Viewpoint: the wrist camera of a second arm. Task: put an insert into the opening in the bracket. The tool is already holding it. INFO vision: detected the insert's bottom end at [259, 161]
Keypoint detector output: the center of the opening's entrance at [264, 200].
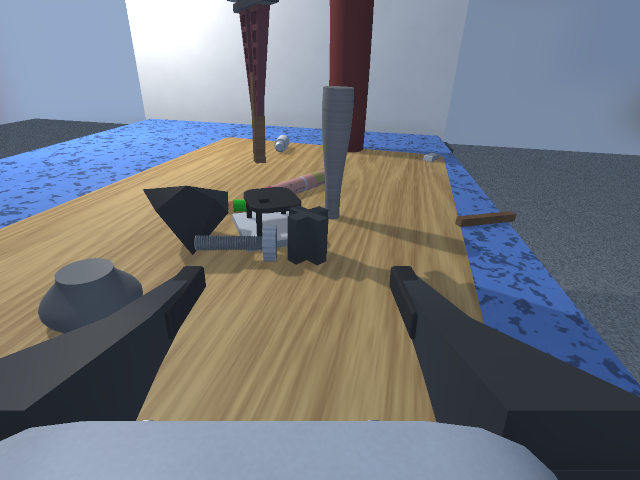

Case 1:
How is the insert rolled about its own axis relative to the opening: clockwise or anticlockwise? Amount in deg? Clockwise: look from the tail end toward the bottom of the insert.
Can't tell exactly from this view: probably between 35 degrees clockwise and 11 degrees anticlockwise. I'd look again from closer, or from another side.
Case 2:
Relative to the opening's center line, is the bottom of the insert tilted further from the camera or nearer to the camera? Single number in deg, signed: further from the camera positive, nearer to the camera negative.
1
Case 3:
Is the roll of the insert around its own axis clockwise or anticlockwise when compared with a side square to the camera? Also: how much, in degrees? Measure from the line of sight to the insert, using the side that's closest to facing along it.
Unclear from this view: probably between 18 degrees clockwise and 28 degrees anticlockwise. I'd look again from closer, or from another side.
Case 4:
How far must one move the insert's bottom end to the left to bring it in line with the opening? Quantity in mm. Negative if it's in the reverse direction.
-2.8
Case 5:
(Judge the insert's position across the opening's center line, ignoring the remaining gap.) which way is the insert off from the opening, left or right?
left
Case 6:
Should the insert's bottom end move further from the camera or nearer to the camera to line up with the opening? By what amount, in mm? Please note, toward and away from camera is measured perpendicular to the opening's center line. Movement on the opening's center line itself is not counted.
Can't tell exactly from this view: probably between 4.0 mm nearer and 6.0 mm further. I'd look again from closer, or from another side.
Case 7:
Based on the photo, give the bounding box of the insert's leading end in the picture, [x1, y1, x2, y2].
[253, 160, 265, 163]
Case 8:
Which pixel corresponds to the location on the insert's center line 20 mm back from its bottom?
[258, 136]
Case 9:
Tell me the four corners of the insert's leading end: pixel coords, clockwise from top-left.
[253, 160], [263, 160], [265, 162], [255, 163]
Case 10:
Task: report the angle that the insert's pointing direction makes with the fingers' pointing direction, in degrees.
1
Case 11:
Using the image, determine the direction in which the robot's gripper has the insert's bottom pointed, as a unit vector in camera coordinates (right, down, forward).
[-0.04, 0.88, 0.48]
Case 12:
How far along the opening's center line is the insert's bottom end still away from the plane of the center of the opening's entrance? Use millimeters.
33.3 mm
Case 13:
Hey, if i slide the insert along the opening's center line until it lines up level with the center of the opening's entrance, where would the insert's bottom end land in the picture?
[261, 200]
